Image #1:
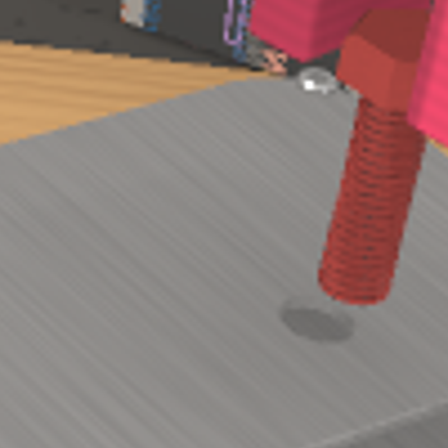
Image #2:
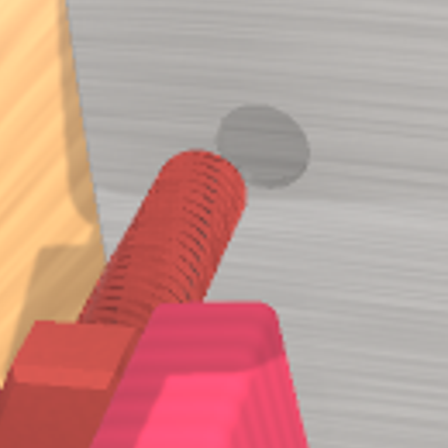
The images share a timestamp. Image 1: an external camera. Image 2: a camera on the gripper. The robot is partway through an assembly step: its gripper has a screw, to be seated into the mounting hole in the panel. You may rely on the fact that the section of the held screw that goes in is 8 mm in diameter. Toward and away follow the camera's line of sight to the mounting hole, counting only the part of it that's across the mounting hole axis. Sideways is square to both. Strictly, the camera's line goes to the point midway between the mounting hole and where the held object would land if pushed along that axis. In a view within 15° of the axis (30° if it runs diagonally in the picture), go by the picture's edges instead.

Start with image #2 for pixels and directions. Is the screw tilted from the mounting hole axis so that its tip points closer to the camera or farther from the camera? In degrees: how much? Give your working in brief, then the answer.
If it were straight, the screw would be seen about 39° from end-on
It's seen about 37° from end-on
Its rear end leans 39 - 37 = 2° closer to the camera, so its tip points farther from the camera
Answer: 2° farther

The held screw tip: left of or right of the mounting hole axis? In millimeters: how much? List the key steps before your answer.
Tip at (203, 188), mounting hole at (262, 147)
Gap along the axis ≈ 6.6 mm
Pushed straight in, it lands at (228, 146)
Its miss has a component of 29.6 px left
Scale that way ≈ 11.45 px/mm
Offset = 29.6 / 11.45 = 2.6 mm
Answer: 2.6 mm left

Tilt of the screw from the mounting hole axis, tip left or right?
left
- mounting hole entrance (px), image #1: (317, 319)
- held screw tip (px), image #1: (353, 286)
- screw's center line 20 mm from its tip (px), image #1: (390, 129)
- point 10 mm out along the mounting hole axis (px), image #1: (339, 245)
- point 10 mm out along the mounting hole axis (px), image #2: (225, 213)
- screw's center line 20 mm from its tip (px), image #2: (127, 339)
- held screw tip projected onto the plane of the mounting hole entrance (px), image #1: (338, 334)

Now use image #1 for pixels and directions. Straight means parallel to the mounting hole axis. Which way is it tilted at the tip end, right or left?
right
